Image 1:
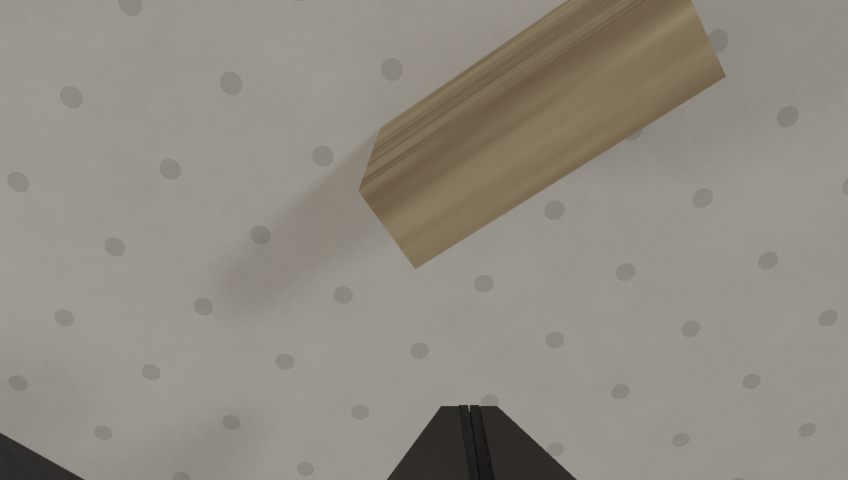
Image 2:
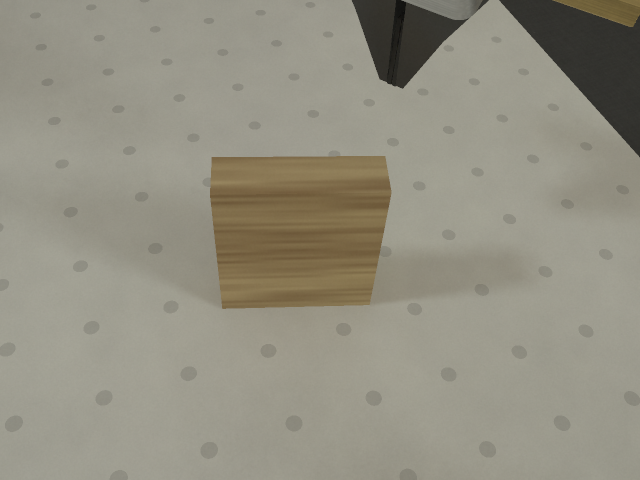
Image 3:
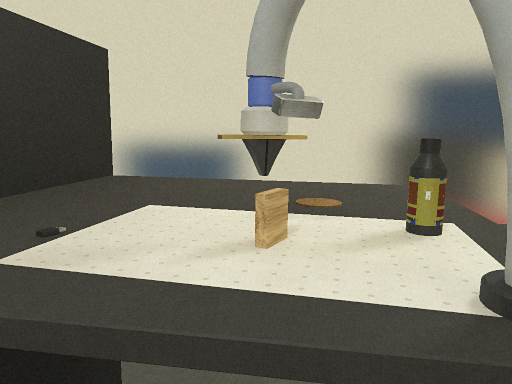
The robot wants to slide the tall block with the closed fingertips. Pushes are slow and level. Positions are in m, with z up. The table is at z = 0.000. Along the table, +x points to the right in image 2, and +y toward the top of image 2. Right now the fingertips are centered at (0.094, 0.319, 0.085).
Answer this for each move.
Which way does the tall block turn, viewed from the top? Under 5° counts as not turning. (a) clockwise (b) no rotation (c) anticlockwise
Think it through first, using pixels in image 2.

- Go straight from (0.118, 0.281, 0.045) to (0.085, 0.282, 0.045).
Center of mass: (297, 237)
Path: (454, 230) to (368, 226)
Looking along the push, its line passes 0.001 m left of the center of mass.
That leaves almost no lever to turn it.
Answer: b
